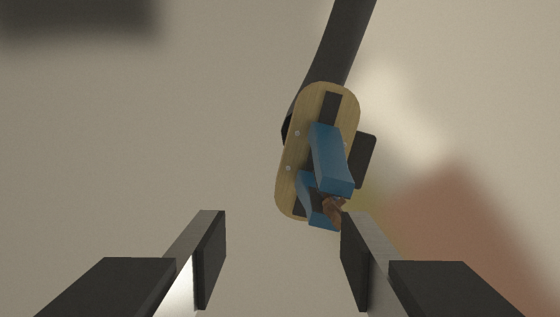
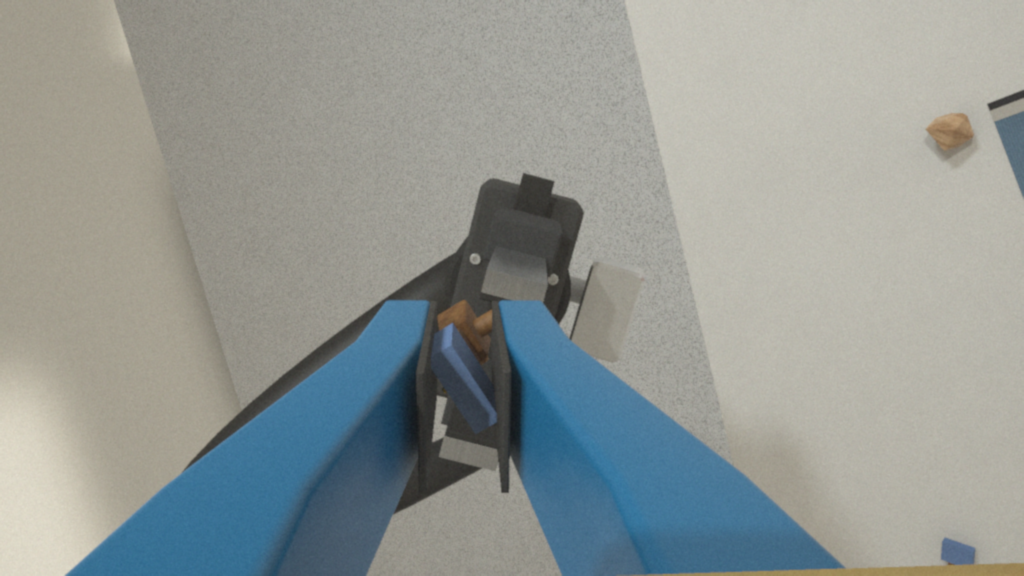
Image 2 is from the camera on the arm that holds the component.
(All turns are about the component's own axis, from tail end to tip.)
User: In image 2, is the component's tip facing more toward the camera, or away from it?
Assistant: Away
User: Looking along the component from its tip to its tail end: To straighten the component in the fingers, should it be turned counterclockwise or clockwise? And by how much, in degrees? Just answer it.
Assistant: Counterclockwise, 32°
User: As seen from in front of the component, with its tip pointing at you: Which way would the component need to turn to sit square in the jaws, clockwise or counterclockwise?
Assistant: Counterclockwise
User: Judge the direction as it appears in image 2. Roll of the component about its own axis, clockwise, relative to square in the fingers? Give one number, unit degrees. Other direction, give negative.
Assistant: -32
